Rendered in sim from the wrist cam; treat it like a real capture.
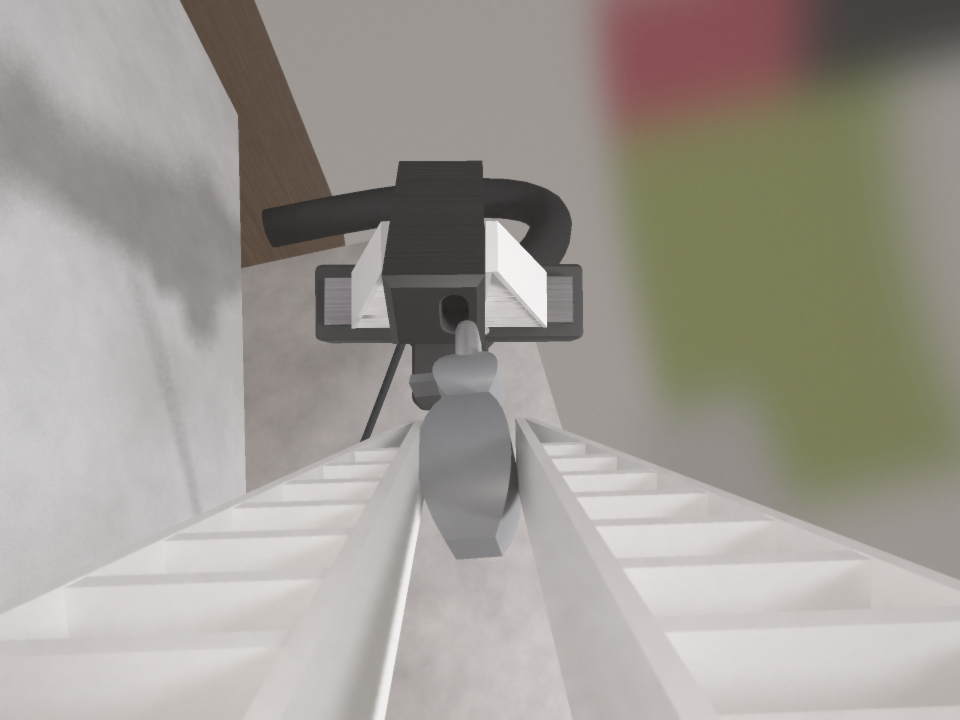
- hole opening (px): [454, 315]
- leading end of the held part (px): [468, 332]
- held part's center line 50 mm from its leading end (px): [474, 540]
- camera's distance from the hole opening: 15.6 cm
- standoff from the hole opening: 11.2 mm
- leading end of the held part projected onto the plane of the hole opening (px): [468, 300]
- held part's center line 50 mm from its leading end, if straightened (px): [467, 526]
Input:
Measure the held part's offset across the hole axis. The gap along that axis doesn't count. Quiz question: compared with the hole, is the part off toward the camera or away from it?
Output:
Toward it
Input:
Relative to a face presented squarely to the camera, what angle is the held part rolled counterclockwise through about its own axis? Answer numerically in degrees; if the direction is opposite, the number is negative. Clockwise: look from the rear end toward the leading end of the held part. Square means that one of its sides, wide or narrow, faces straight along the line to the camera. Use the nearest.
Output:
8
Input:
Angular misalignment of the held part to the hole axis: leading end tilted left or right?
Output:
left
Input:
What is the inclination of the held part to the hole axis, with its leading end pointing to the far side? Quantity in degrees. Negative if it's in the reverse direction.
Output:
-8
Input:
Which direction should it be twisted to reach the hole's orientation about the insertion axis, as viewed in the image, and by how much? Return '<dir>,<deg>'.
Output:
clockwise,8
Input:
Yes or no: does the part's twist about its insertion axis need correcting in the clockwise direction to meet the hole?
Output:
Yes
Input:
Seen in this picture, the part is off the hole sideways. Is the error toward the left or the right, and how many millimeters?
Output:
Toward the right, 3.4 mm
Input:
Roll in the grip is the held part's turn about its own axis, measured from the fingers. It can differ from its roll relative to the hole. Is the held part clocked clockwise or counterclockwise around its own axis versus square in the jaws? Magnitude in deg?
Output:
counterclockwise, 8°
